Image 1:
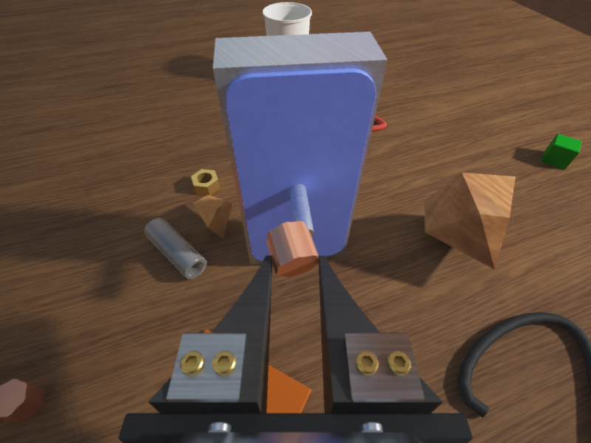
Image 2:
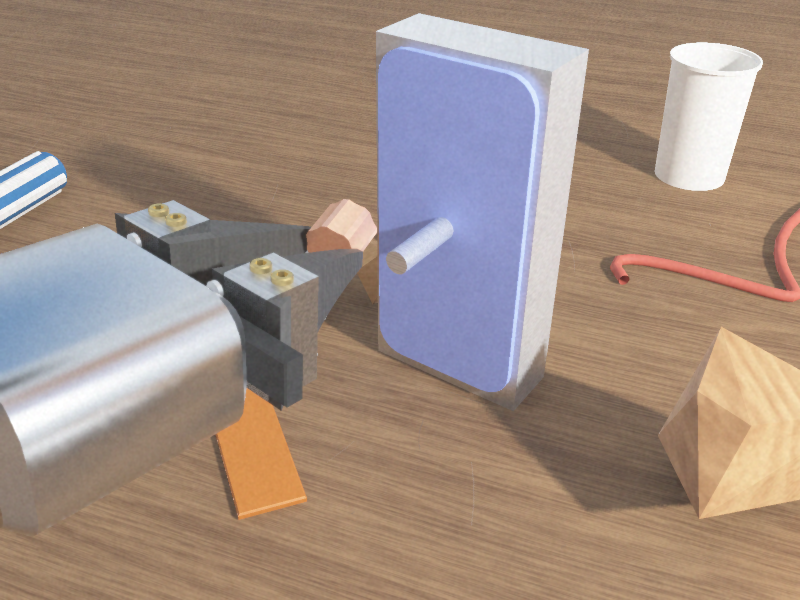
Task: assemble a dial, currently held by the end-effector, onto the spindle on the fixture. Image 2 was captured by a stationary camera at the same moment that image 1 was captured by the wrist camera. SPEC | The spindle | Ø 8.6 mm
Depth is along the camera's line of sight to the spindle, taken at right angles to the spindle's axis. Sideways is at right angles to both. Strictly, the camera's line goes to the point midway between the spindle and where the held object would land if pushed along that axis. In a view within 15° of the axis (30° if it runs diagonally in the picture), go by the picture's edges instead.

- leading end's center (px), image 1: (286, 232)
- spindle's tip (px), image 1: (304, 234)
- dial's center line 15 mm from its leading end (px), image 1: (298, 266)
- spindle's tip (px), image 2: (396, 262)
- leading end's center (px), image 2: (352, 221)
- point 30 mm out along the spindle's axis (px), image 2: (340, 304)
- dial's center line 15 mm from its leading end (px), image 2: (330, 249)
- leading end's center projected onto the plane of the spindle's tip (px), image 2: (373, 207)
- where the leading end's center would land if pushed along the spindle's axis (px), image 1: (284, 210)
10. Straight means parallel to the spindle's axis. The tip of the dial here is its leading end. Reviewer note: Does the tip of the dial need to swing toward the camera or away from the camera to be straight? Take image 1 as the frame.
The tip needs to swing 10° away from the camera.
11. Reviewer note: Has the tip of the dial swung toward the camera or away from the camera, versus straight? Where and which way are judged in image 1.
The tip has swung 10° toward the camera.
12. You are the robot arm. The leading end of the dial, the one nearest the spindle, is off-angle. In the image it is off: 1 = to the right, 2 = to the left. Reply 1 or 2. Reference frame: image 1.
2
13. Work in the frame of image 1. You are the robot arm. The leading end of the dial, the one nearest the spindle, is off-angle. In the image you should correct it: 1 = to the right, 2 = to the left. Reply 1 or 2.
1
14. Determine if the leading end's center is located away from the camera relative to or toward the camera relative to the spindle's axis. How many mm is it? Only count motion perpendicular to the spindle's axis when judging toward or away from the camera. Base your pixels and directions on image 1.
toward, 18.6 mm
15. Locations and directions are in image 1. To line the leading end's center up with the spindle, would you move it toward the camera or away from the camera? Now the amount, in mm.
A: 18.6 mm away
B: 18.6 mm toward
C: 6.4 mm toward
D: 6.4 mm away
A
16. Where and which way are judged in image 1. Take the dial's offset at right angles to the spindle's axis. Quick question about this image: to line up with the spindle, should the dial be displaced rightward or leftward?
It should be displaced rightward.
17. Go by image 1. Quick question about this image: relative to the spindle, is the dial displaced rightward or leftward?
It's displaced leftward.
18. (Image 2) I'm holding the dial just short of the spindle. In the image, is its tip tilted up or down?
Up
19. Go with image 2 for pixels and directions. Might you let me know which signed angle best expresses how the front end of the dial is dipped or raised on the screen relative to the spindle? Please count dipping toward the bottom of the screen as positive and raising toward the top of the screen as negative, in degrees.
-14°
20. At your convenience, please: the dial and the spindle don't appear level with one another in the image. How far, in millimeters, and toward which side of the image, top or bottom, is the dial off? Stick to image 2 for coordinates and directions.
Toward the top, 19.1 mm
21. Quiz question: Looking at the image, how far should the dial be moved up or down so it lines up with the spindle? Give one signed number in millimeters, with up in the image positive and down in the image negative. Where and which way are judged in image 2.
-19.1 mm
